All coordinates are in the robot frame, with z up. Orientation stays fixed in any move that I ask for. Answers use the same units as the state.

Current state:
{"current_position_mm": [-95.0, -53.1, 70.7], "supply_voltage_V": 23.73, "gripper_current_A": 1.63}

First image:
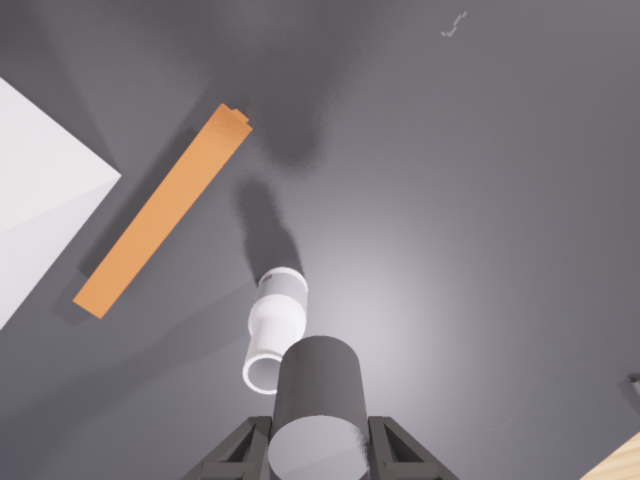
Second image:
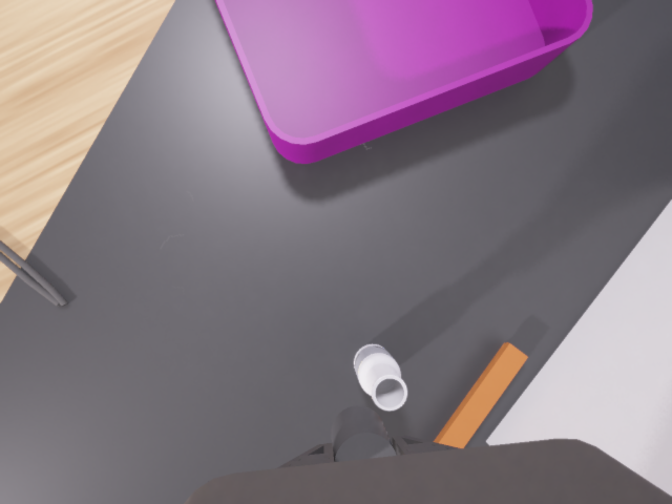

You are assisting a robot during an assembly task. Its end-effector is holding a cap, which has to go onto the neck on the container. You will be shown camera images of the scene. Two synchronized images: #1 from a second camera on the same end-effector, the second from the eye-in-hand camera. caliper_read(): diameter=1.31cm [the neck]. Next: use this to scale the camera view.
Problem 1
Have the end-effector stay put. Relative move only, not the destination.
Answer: [0.0, 0.0, 0.0]
